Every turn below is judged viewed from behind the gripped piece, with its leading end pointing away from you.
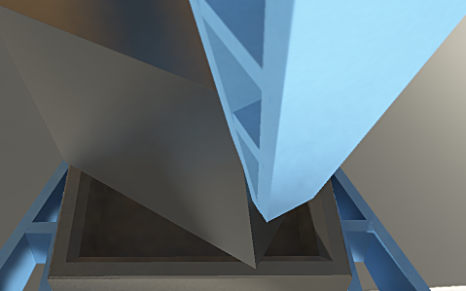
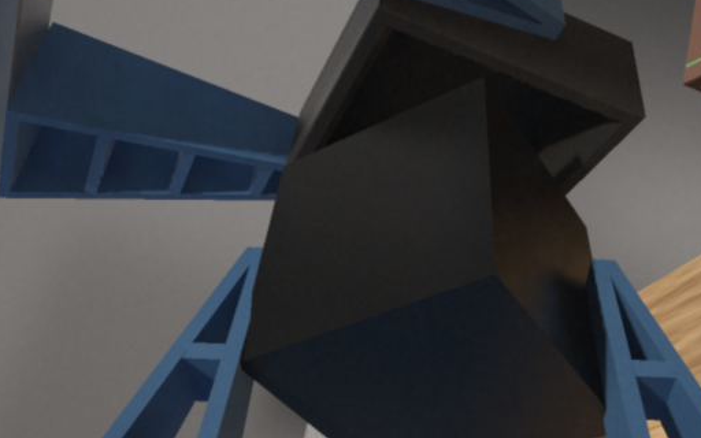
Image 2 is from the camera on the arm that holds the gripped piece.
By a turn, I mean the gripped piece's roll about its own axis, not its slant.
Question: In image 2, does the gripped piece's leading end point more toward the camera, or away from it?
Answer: Away

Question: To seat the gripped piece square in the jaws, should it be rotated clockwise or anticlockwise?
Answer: Clockwise
